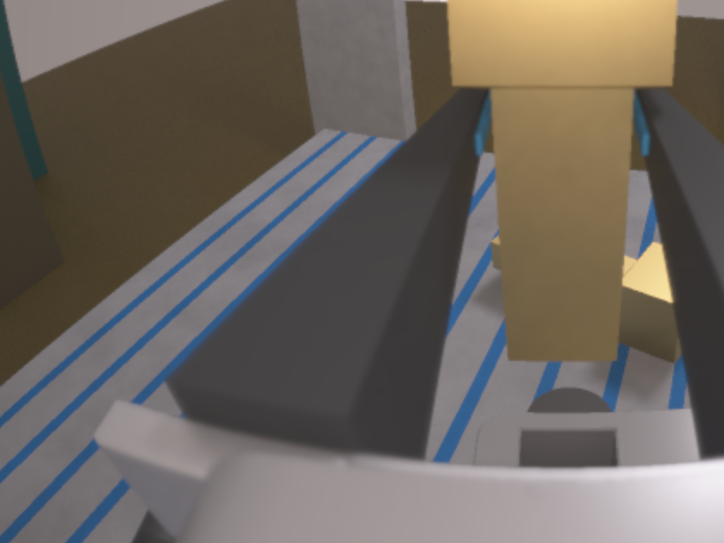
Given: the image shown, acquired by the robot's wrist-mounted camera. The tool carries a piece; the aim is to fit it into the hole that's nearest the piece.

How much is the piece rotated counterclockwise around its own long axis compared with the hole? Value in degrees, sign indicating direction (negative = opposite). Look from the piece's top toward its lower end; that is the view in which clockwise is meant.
0
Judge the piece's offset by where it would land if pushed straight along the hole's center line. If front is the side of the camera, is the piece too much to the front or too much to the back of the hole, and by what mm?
Too much to the back, 14 mm.
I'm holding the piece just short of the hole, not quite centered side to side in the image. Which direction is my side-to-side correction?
Rightward.
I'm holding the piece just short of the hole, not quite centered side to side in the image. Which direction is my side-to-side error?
Leftward.
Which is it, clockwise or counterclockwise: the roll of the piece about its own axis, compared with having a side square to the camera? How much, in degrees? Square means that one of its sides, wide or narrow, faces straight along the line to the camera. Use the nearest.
0 degrees
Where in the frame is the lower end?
(562, 337)
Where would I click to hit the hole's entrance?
(568, 453)
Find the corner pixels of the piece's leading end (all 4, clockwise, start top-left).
(512, 314), (612, 314), (616, 360), (508, 360)
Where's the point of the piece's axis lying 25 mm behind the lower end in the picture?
(562, 275)
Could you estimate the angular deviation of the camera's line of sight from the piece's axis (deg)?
45
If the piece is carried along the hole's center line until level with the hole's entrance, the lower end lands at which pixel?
(562, 421)
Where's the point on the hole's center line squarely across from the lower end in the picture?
(569, 371)
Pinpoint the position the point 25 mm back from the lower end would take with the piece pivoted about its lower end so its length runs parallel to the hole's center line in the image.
(562, 275)
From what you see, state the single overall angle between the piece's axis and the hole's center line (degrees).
0
